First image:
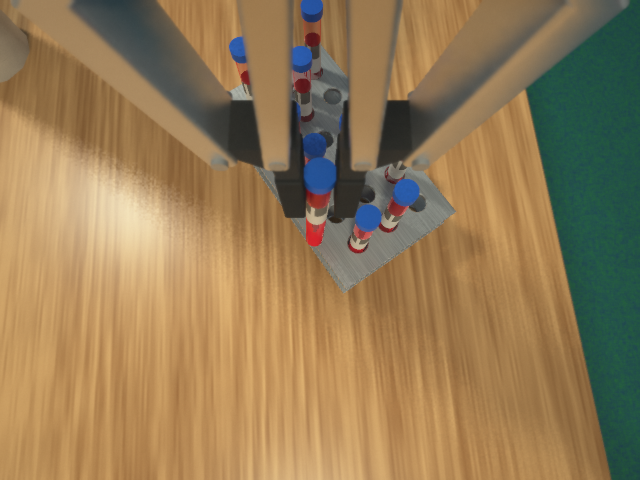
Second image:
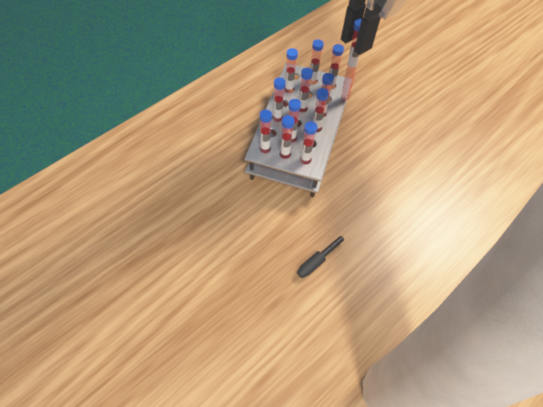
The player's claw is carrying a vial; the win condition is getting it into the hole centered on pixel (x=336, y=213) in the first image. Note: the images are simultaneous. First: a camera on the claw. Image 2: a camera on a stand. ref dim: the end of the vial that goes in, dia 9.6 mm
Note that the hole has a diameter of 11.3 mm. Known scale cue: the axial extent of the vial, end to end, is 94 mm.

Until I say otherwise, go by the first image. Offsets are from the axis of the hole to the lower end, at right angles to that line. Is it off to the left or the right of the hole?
left
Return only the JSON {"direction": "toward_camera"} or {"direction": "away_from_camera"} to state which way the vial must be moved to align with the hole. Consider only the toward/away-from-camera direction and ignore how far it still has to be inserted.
{"direction": "away_from_camera"}
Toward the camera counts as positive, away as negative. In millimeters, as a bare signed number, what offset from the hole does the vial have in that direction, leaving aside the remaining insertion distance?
16.4
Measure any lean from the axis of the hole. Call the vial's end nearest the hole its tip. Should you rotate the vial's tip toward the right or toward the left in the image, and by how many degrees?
Toward the right, 2°
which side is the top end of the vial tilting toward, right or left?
right
